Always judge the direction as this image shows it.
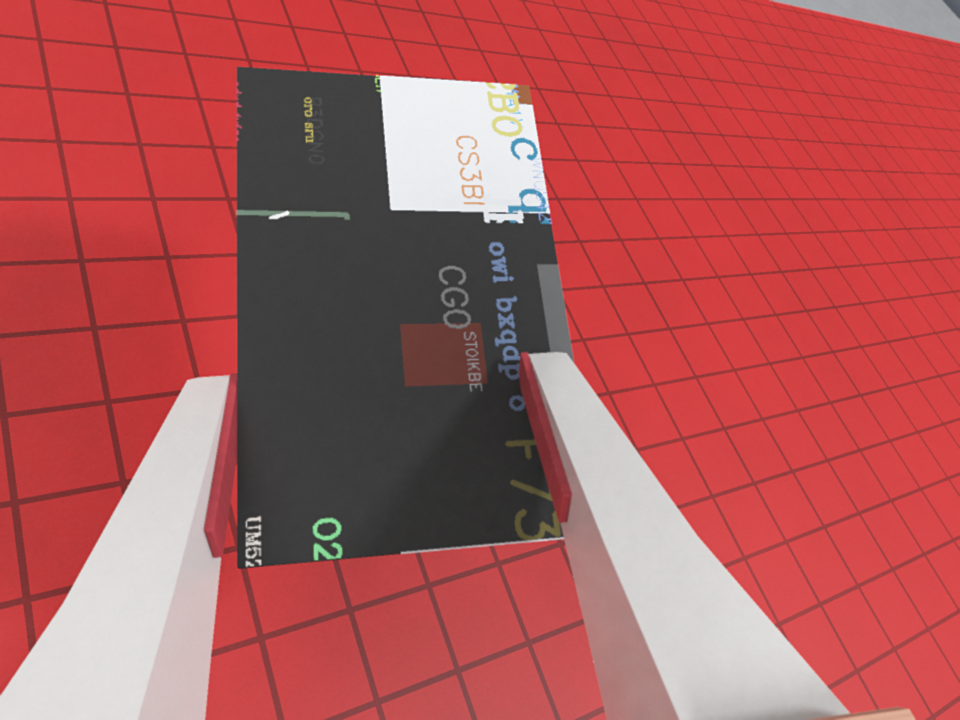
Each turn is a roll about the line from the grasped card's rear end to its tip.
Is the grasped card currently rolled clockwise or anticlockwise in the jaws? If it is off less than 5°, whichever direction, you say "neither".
clockwise
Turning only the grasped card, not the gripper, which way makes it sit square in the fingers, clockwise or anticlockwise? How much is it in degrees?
anticlockwise, 7°
